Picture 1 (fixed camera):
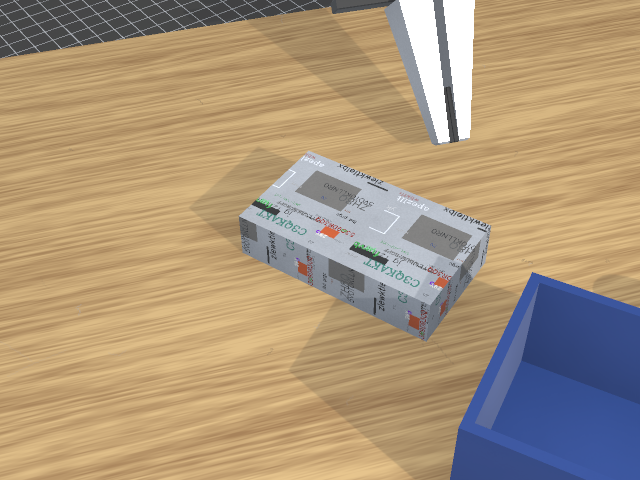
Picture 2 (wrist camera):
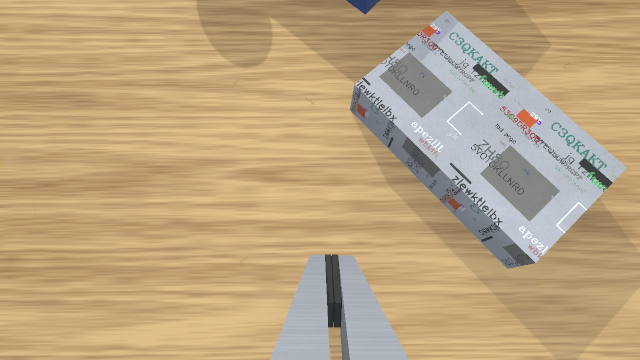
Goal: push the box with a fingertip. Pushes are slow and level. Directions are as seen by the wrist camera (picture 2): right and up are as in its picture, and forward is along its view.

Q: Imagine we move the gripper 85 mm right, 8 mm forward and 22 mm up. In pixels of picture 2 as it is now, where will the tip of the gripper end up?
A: (540, 207)

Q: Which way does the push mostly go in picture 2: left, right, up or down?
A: right

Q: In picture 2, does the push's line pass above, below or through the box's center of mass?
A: Below it

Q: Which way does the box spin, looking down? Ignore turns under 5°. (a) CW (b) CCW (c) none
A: b
